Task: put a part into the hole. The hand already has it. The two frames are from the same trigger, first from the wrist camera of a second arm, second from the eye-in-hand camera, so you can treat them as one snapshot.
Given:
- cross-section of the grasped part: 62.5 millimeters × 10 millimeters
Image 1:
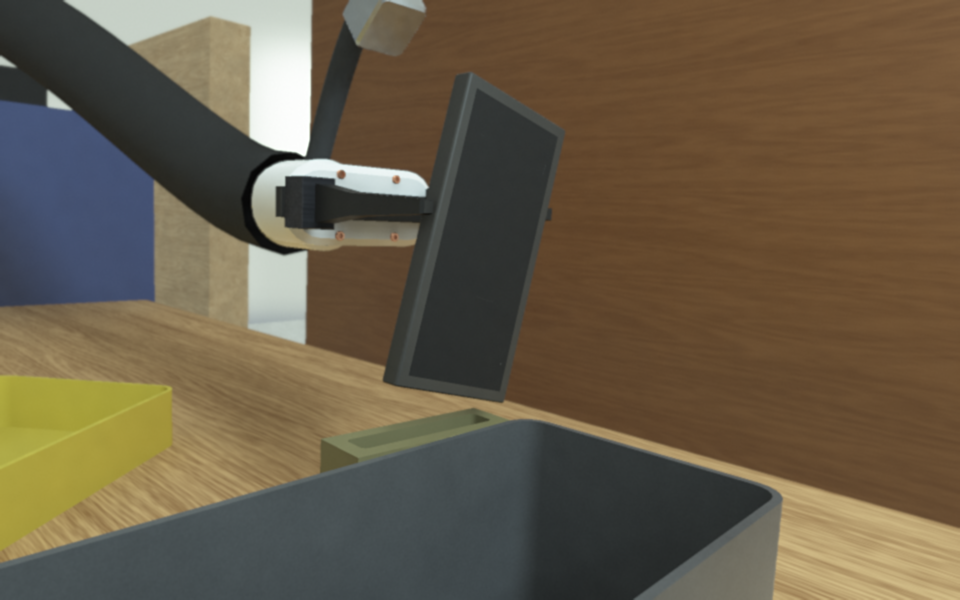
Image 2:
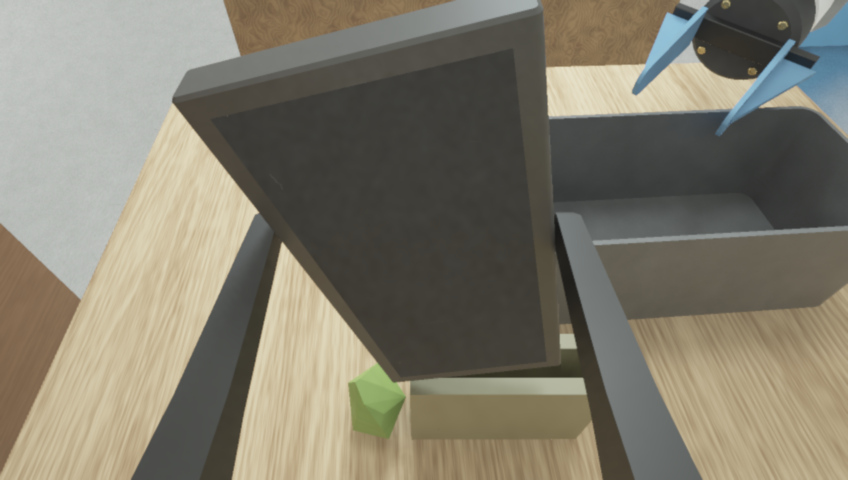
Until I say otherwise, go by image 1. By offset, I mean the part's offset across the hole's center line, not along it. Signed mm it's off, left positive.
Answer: -9 mm
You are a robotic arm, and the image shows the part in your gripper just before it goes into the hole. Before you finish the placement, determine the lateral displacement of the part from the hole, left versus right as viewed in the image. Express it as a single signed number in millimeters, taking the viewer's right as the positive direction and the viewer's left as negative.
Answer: +9 mm
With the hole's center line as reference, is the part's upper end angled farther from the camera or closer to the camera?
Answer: farther
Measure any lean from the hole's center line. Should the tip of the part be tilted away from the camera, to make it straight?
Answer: Yes
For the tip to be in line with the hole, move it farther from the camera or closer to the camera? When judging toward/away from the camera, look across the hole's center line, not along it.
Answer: closer
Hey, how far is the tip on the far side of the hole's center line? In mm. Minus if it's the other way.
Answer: 14
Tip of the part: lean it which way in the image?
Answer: Right
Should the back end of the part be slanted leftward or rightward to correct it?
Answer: It should be slanted leftward.
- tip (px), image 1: x=446, y=393
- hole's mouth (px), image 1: x=423, y=429
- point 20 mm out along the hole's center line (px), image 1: x=425, y=380
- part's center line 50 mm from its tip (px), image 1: x=473, y=277
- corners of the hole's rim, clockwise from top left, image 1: x=345, y=440, x=472, y=413, x=492, y=420, x=363, y=449
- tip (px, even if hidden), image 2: x=472, y=362
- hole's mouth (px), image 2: x=508, y=362
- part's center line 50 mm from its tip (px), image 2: x=444, y=291
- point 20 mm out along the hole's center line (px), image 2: x=516, y=339
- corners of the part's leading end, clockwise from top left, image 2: x=394, y=360, x=555, y=341, x=559, y=364, x=393, y=381
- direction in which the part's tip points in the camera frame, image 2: [0.24, 0.61, 0.76]
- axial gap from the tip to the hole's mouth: 12 mm
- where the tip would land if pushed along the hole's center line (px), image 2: x=470, y=375
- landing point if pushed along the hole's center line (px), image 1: x=445, y=420
